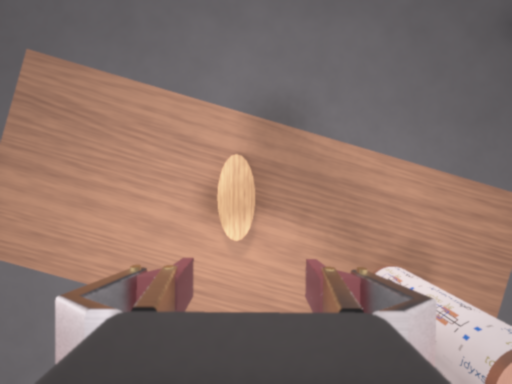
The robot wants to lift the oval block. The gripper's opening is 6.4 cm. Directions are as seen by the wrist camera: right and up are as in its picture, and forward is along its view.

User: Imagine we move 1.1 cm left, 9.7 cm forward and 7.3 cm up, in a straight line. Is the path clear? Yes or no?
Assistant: Yes

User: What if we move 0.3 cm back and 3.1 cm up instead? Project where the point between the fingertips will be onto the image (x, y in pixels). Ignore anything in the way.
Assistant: (249, 224)

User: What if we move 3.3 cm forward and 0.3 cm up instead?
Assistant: (251, 256)

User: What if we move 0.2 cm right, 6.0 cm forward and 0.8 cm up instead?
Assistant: (253, 241)

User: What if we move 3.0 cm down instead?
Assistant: (249, 331)
